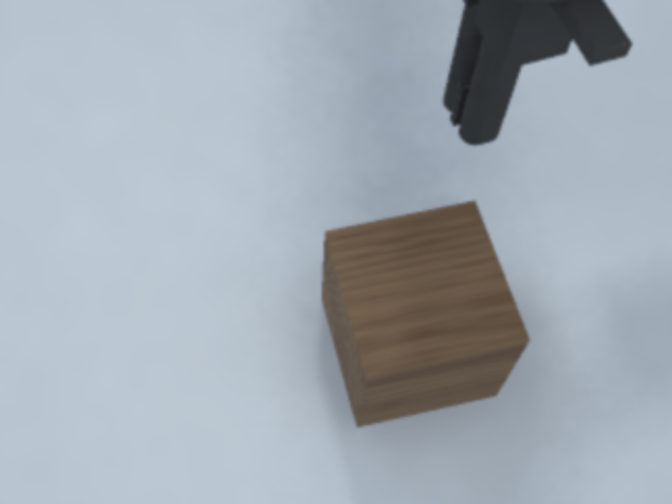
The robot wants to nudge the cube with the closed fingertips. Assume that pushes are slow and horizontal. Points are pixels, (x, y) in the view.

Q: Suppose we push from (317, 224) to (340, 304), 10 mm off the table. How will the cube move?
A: It slides, and turns counterclockwise by about 20° (seen from above).
